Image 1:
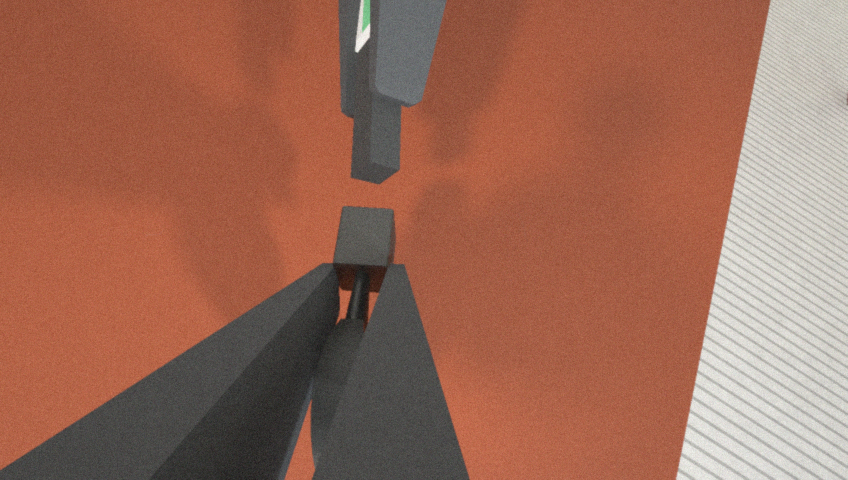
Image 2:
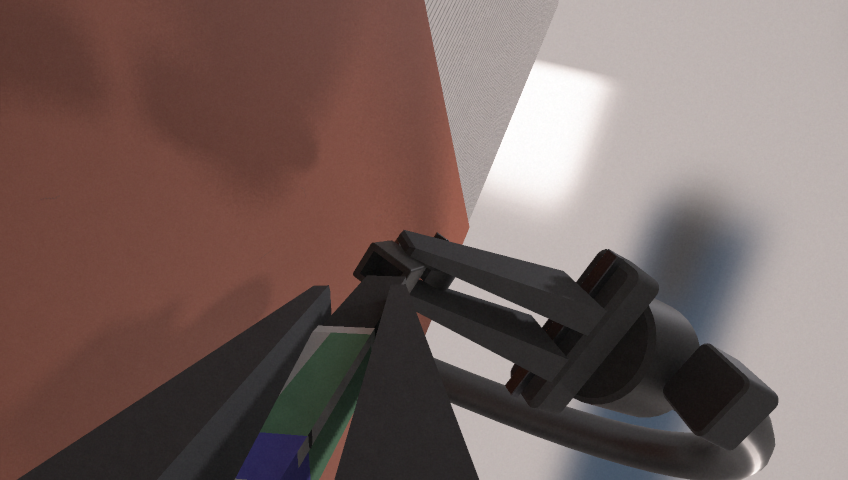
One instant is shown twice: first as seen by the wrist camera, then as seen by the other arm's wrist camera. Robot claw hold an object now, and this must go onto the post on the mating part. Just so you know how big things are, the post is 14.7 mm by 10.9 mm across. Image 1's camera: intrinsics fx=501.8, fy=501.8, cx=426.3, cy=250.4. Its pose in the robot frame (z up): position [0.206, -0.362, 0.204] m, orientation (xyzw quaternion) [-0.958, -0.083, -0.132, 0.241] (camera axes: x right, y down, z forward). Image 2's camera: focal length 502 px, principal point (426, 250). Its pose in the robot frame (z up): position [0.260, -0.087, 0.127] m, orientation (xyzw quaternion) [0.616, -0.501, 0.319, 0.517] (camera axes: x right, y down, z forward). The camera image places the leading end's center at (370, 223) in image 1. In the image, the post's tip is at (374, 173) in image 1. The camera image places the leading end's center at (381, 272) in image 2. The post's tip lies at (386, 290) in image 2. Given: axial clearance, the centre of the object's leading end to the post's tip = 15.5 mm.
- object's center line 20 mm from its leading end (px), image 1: (363, 277)
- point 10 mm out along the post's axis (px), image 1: (373, 202)
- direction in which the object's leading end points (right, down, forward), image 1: [0.06, -0.88, 0.48]
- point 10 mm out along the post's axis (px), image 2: (392, 282)
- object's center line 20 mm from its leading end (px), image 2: (398, 267)
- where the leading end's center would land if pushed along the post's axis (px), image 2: (371, 284)
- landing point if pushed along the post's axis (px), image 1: (372, 180)
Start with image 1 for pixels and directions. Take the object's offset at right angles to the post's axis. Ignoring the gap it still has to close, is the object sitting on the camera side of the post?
No
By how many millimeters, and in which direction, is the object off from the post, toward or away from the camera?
6 mm away from the camera
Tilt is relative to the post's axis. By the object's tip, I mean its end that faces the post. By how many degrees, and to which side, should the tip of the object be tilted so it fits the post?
4.6° to the left
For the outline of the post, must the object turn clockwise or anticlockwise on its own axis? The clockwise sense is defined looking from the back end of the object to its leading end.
clockwise
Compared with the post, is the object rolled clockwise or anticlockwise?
anticlockwise
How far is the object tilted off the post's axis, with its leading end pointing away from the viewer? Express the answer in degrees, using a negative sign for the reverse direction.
12.5
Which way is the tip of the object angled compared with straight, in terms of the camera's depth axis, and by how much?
Away from the camera, 12.5°
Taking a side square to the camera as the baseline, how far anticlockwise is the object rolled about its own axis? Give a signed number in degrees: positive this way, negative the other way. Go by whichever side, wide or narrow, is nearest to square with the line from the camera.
8.9
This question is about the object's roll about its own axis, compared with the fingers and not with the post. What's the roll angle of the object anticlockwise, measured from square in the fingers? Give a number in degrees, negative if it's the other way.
-0.4
